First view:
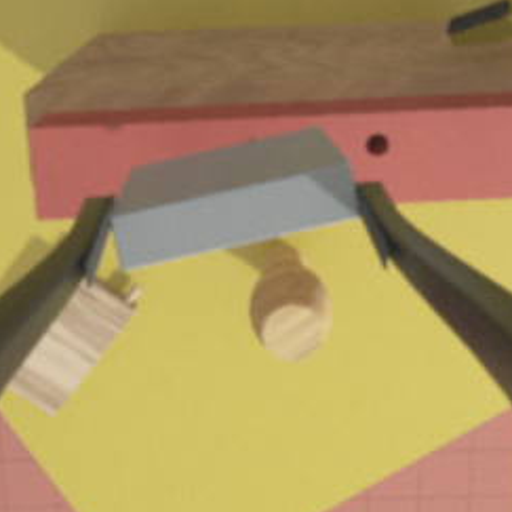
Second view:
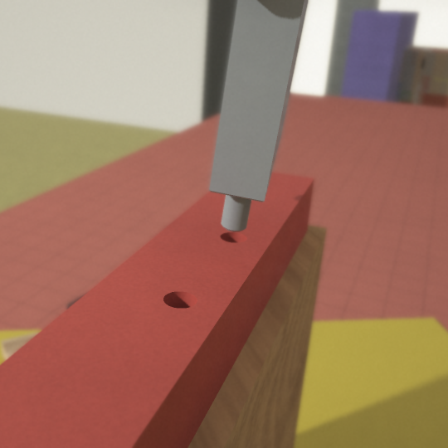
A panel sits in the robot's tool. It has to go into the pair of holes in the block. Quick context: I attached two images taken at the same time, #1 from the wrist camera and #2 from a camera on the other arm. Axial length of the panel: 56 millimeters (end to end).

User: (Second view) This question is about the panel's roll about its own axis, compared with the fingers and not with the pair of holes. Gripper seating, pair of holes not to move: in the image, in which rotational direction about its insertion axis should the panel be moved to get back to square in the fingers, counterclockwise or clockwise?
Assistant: Clockwise

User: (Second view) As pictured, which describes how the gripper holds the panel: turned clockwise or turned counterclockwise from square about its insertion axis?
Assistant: It's held turned counterclockwise from square.

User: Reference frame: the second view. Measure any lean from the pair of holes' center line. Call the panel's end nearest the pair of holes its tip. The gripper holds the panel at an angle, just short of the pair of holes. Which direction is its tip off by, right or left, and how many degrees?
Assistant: Left, 4.6 degrees

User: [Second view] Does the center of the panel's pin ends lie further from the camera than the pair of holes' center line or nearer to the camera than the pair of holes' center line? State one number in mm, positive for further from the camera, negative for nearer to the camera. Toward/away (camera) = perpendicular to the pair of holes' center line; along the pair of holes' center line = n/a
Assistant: 21.3

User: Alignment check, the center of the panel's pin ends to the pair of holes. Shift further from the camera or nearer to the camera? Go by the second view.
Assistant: nearer

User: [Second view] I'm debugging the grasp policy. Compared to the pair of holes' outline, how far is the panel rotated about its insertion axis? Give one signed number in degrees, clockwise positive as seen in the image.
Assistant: -9.4°

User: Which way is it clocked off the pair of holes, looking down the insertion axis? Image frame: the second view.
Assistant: Counterclockwise

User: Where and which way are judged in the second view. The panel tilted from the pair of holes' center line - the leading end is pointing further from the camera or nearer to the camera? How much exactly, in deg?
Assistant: 3.9° further

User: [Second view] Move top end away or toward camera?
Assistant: away
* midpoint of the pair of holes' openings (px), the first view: (315, 147)
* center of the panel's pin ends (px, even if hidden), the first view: (229, 160)
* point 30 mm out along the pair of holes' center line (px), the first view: (326, 183)
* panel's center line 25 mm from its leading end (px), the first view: (232, 181)
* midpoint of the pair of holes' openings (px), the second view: (210, 264)
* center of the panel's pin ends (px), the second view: (243, 199)
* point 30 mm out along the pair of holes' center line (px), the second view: (220, 119)
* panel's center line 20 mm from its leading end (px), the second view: (258, 116)
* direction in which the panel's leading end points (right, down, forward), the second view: [-0.11, 0.89, 0.45]
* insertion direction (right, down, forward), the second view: [-0.04, 0.93, 0.38]
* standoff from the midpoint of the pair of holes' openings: 7.4 mm
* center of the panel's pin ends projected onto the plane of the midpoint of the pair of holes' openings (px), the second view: (240, 228)
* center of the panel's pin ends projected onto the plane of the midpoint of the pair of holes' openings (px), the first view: (230, 152)

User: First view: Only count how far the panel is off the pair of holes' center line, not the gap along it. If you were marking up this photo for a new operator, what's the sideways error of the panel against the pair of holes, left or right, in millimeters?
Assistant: Left, 22.1 mm

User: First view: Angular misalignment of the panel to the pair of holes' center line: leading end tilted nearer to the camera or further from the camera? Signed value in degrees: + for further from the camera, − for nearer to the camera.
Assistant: 5.4
